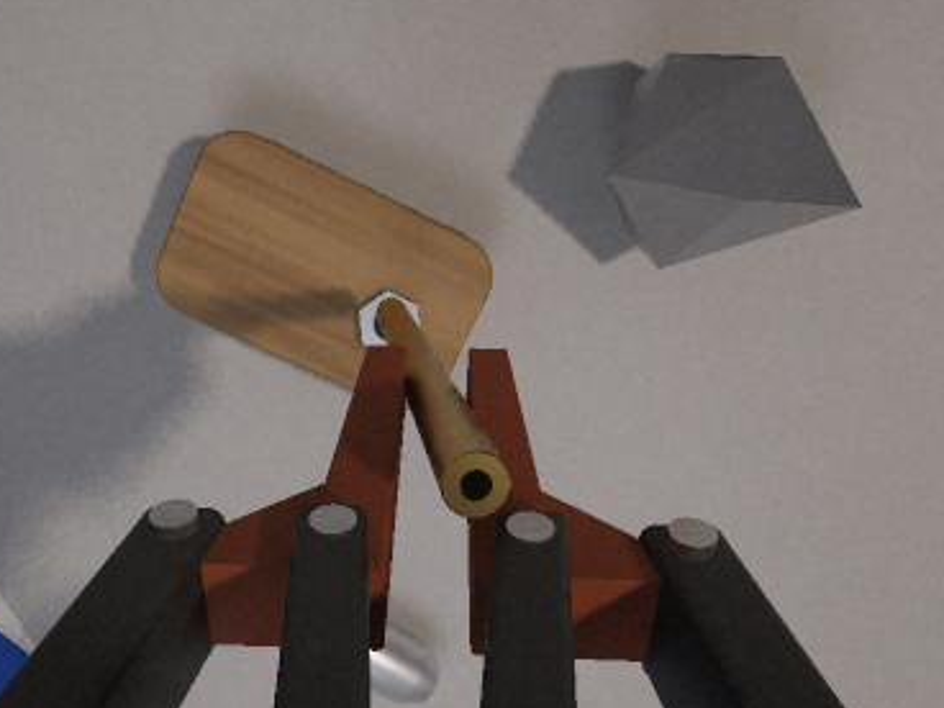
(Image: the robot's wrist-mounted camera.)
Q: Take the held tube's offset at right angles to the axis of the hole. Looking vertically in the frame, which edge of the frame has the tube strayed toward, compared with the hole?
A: The top edge
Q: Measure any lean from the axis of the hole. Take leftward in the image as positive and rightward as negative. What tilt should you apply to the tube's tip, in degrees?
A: -4°
